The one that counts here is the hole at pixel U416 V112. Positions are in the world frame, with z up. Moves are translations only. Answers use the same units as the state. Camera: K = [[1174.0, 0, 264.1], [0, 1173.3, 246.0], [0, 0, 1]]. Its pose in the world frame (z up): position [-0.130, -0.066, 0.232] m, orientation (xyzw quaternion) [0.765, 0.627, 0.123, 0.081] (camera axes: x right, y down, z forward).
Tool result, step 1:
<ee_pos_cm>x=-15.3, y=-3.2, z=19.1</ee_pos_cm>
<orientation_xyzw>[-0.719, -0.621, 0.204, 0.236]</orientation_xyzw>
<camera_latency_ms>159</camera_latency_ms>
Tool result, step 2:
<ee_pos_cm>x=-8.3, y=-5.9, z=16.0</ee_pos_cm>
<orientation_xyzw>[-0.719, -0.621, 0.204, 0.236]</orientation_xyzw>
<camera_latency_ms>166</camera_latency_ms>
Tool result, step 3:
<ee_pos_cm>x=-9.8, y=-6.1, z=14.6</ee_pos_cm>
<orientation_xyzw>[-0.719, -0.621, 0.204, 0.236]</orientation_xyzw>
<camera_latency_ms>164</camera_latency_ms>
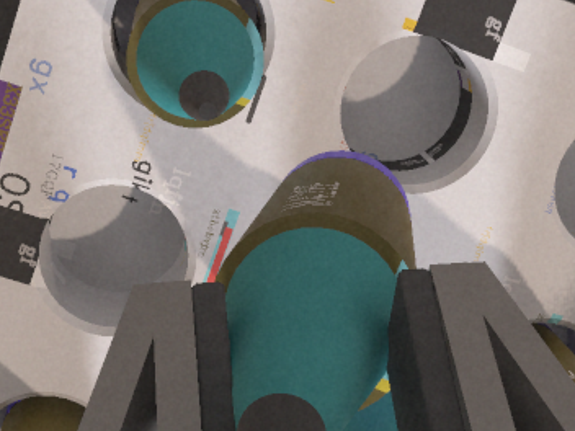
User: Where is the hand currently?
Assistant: x=-9.8, y=-6.1, z=14.6
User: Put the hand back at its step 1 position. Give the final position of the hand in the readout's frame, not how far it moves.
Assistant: x=-15.3, y=-3.2, z=19.1
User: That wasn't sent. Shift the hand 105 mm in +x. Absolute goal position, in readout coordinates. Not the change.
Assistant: x=0.7, y=-6.1, z=14.6
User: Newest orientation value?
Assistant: [-0.719, -0.621, 0.204, 0.236]
